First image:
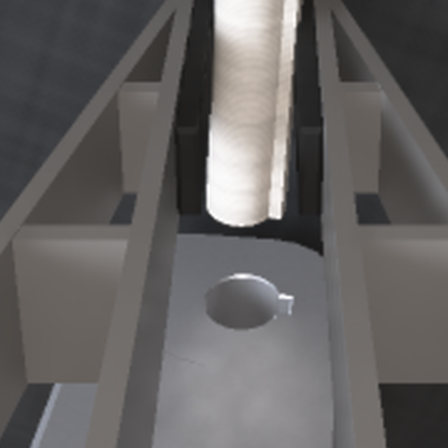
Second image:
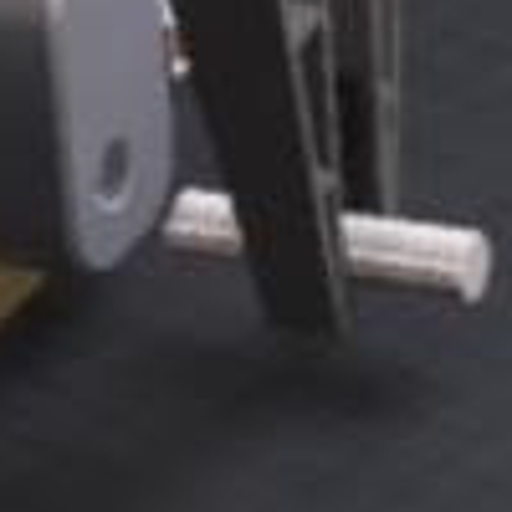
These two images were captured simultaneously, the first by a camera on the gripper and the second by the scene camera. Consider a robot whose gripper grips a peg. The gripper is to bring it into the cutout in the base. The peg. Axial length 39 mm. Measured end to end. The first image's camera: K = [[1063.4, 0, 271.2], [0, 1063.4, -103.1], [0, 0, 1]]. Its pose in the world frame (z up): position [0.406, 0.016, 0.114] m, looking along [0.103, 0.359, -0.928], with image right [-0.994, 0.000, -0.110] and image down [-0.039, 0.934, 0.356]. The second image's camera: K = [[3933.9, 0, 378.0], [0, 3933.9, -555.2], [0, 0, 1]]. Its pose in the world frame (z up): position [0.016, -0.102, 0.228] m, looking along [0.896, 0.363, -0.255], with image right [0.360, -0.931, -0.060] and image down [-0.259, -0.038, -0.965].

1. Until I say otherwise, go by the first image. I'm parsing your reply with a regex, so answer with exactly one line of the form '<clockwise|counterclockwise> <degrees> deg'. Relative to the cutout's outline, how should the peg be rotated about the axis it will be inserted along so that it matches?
counterclockwise 10 deg

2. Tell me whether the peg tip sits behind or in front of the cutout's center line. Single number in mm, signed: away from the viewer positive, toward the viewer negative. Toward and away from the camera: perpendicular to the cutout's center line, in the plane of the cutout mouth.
6.4

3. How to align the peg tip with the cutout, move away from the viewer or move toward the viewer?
Toward

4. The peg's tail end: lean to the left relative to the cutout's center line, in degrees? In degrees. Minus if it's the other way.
-3

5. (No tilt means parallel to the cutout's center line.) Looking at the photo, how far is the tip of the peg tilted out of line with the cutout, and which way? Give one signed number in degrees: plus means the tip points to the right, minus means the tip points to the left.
-3°

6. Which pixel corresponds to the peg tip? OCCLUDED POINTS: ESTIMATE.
(240, 203)

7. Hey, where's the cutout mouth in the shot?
(242, 301)

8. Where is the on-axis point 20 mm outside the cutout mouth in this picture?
(240, 152)

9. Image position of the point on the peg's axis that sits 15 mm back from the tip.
(246, 93)

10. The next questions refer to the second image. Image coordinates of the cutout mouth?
(115, 173)

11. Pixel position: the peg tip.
(185, 223)

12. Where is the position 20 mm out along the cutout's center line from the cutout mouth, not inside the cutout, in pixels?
(263, 190)

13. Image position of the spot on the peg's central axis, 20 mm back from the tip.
(330, 245)

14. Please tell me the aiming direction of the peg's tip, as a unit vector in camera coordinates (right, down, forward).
[-0.91, -0.05, 0.42]

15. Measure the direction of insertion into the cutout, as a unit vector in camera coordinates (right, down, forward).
[-0.93, -0.04, 0.36]

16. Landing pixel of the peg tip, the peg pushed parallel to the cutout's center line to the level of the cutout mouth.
(123, 216)

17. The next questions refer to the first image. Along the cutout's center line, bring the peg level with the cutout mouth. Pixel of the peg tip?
(240, 263)

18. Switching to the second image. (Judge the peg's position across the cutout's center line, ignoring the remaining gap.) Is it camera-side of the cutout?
No.
